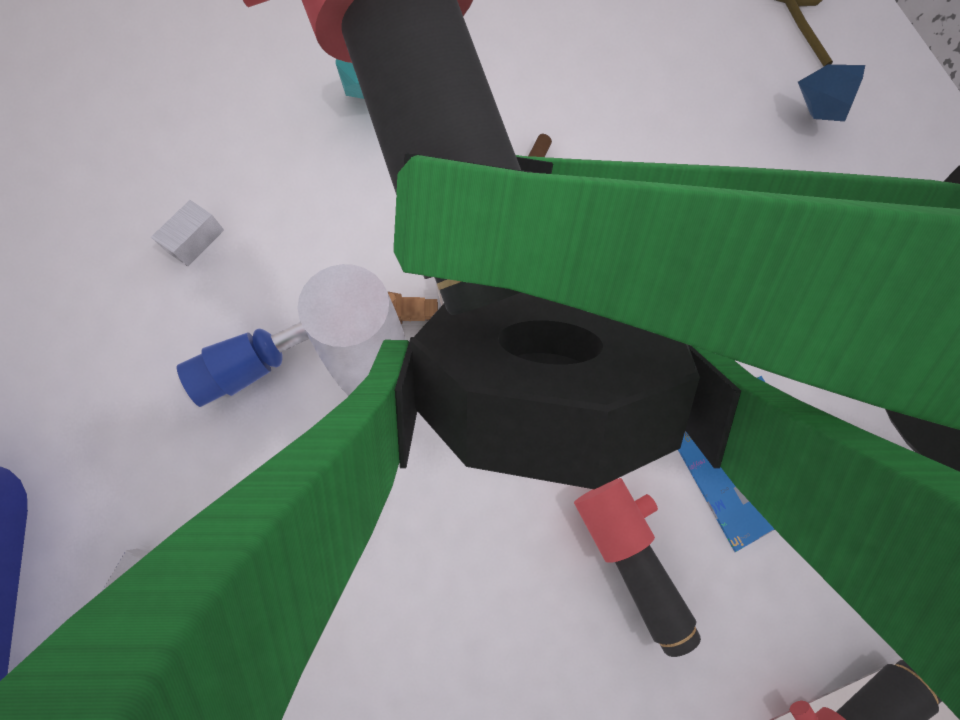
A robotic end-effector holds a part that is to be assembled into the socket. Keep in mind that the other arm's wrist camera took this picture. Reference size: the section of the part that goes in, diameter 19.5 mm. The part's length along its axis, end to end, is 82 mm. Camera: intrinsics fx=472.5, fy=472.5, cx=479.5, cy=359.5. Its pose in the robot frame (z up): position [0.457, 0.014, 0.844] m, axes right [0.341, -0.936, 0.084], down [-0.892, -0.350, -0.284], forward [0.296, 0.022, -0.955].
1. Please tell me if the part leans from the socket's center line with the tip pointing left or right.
Right
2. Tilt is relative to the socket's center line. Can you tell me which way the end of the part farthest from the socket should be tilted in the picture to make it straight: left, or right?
Right
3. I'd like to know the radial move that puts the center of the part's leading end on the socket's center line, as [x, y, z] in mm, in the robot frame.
[3.9, -9.6, 0.1]
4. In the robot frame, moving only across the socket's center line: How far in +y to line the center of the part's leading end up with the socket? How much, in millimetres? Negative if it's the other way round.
-9.6
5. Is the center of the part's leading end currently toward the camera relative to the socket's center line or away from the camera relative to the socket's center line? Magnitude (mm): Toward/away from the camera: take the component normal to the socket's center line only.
1.9 mm toward
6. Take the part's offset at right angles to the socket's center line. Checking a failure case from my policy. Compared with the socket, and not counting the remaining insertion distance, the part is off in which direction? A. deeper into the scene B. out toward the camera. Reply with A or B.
B
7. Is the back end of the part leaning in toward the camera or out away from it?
away
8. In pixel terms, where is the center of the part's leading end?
(498, 297)
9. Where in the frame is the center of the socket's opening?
(549, 340)
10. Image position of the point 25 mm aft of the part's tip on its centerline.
(450, 161)
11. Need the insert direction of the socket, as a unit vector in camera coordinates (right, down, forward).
[-0.02, 0.89, 0.46]
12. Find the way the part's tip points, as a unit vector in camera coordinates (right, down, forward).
[0.34, 0.92, 0.17]
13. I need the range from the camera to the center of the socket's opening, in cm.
9.3 cm
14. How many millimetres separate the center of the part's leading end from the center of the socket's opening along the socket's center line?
8.8 mm
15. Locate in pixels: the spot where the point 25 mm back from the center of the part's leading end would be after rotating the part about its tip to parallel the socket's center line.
(505, 148)
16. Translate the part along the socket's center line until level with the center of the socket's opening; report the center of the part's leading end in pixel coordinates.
(496, 340)
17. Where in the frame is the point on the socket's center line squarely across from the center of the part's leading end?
(554, 297)
